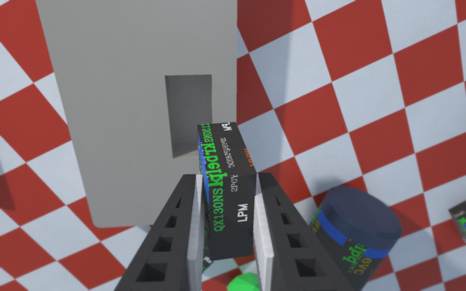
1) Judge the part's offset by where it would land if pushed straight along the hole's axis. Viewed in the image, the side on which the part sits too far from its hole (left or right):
Right

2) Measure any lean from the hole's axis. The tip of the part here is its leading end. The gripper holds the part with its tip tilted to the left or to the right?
The tip is tilted to the left.

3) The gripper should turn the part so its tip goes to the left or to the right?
So the tip goes to the right.

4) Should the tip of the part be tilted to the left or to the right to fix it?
The tip should be tilted to the right.

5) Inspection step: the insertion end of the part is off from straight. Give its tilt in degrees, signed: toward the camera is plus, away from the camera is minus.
2°

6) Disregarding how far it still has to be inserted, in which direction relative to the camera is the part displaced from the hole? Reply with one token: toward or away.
away

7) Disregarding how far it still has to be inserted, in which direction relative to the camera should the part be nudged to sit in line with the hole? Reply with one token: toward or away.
toward

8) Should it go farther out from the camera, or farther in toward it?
Farther in toward the camera, 9.1 mm.
